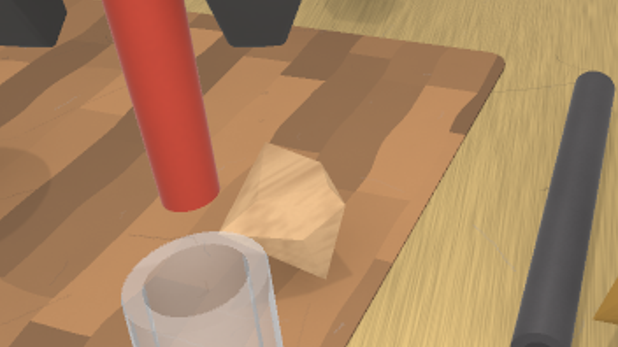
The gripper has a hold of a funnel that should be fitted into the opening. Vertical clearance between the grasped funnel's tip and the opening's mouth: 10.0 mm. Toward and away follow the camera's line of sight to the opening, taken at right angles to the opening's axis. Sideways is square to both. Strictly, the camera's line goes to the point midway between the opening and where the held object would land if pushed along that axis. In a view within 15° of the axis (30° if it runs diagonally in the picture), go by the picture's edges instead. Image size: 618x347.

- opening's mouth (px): (196, 278)
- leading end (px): (190, 193)
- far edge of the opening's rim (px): (190, 247)
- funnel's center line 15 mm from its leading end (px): (164, 83)
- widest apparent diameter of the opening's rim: 111 px
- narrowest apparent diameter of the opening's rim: 67 px
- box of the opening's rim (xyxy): [142, 244, 249, 317]
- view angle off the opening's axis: 49°
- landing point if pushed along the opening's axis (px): (204, 259)

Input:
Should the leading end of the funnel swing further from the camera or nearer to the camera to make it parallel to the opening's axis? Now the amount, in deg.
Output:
1° further

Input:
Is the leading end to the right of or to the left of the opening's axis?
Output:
right

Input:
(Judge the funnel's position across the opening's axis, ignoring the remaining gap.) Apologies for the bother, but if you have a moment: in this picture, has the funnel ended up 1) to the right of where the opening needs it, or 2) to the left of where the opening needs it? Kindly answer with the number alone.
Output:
1

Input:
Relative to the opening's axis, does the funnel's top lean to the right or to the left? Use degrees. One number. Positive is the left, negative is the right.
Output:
+1

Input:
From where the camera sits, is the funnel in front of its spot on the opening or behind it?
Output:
behind

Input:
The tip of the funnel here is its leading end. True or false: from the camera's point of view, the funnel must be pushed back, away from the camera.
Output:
False
